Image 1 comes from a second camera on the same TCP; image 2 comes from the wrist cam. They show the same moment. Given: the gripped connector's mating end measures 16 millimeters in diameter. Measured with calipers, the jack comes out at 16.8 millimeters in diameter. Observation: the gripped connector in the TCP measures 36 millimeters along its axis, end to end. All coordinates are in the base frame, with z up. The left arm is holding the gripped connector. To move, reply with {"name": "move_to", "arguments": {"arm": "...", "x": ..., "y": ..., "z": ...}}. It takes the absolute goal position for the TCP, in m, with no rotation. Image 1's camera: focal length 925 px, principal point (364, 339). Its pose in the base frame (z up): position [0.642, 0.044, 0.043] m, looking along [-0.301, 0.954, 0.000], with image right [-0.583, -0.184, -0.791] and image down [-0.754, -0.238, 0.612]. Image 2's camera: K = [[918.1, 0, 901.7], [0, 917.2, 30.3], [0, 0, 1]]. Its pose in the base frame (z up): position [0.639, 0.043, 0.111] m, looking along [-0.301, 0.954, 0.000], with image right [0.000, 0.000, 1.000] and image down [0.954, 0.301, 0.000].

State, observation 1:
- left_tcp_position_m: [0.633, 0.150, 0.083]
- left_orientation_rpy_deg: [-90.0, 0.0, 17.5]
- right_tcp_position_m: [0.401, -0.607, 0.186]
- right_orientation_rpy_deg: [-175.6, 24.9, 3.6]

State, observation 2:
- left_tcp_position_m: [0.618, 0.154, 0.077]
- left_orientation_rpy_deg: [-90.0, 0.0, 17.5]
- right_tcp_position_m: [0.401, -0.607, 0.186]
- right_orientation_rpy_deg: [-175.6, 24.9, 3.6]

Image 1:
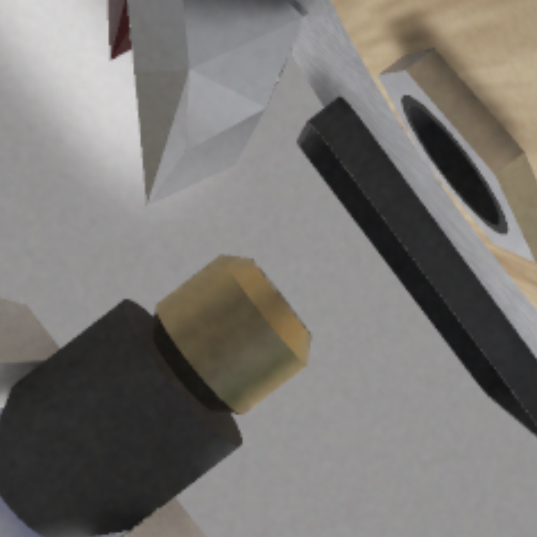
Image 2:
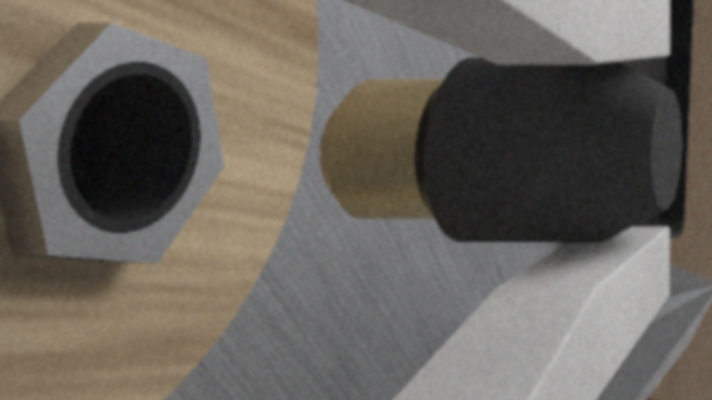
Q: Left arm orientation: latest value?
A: [-90.0, 0.0, 17.5]

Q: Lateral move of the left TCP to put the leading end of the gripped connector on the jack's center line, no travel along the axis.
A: {"name": "move_to", "arguments": {"arm": "left", "x": 0.618, "y": 0.154, "z": 0.077}}

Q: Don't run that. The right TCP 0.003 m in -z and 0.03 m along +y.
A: {"name": "move_to", "arguments": {"arm": "right", "x": 0.401, "y": -0.577, "z": 0.183}}
